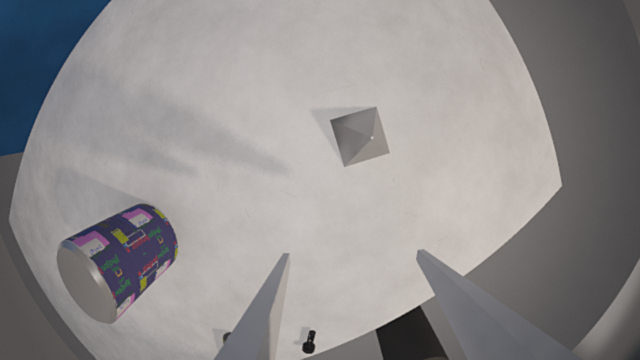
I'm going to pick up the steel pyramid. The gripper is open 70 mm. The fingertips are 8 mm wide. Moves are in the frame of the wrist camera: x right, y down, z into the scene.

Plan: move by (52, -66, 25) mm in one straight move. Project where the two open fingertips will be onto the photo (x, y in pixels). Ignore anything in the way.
(377, 141) and (469, 145)

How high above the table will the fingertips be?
47 mm

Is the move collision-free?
Yes.
